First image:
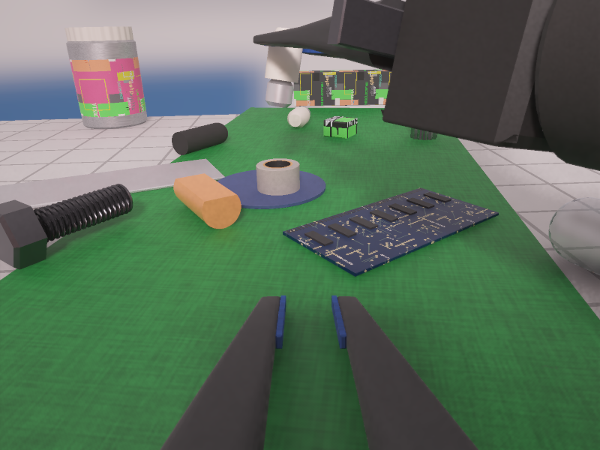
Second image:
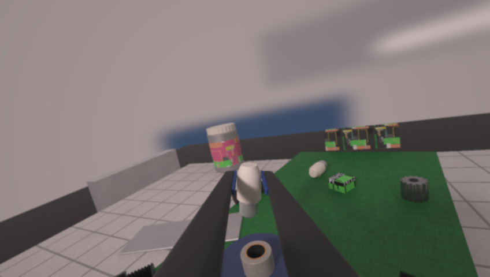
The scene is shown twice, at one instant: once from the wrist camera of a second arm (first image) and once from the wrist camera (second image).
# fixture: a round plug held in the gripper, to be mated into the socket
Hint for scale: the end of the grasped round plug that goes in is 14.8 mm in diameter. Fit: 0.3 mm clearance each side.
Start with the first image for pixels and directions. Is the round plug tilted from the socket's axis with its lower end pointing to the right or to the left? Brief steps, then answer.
Lower end at (277, 106)
30 mm back along its center line: (285, 49)
If it were straight, that would be at (275, 48)
The difference has a component of 9.7 px to the right
At about 1.86 px/mm, that's 9.7 / 1.86 = 5.2 mm
Its rear end leans asin(5.2 / 30) = 10° that way, so its lower end points to the left
=> left

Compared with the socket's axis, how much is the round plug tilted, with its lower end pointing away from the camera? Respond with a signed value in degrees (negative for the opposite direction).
-6
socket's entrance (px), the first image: (277, 164)
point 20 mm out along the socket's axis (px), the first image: (276, 130)
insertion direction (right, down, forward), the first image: [0.02, 0.91, 0.40]
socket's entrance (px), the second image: (255, 251)
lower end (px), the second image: (248, 214)
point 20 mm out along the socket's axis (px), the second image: (250, 229)
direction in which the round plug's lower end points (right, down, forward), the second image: [0.00, 0.99, 0.17]
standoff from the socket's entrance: 33.4 mm
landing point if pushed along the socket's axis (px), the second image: (257, 251)
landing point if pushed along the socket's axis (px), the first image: (280, 164)

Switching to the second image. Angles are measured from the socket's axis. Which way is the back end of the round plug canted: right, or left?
It's canted right.
